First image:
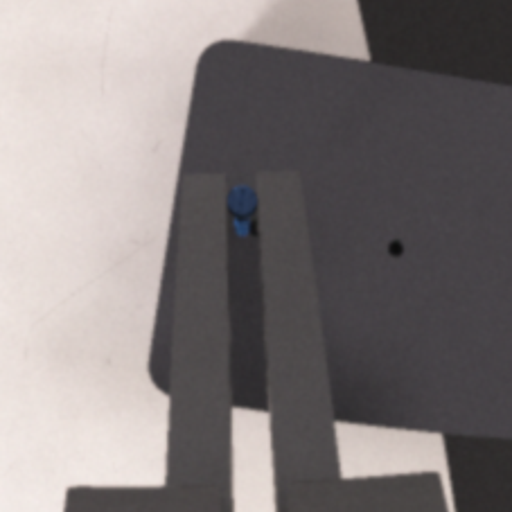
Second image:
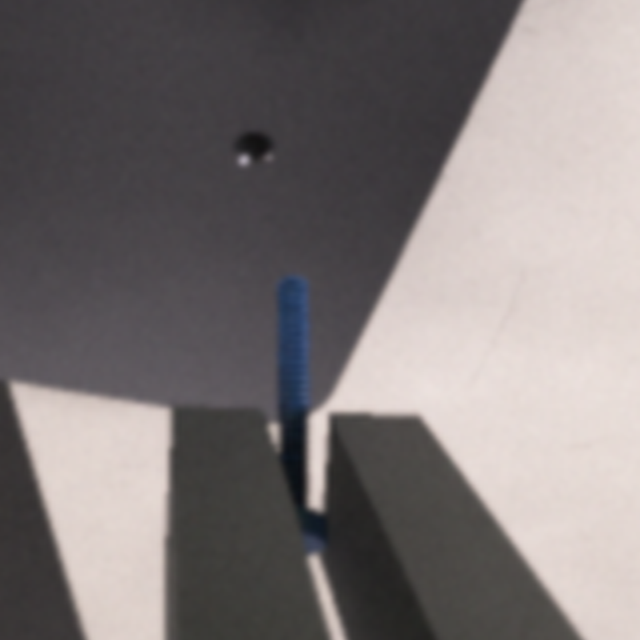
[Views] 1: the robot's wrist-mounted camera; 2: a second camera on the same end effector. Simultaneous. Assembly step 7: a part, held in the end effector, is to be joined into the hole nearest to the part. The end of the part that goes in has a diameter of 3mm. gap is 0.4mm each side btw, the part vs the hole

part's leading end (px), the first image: [242, 229]
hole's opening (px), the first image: [256, 227]
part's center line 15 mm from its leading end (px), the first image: [242, 213]
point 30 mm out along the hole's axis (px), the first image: [258, 224]
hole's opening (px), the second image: [253, 148]
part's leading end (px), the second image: [292, 284]
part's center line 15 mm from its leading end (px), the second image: [293, 427]
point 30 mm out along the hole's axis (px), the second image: [259, 373]
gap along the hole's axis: 20 mm
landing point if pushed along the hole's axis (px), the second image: [285, 144]
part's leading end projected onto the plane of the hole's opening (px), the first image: [242, 230]
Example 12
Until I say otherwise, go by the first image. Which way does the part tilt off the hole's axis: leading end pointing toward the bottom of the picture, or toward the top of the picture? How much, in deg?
10° down
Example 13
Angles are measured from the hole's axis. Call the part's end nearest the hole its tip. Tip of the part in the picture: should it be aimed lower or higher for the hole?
higher
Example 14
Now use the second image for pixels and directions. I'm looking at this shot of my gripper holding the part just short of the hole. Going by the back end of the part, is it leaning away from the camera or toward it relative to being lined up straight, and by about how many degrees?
Away from the camera, 10°
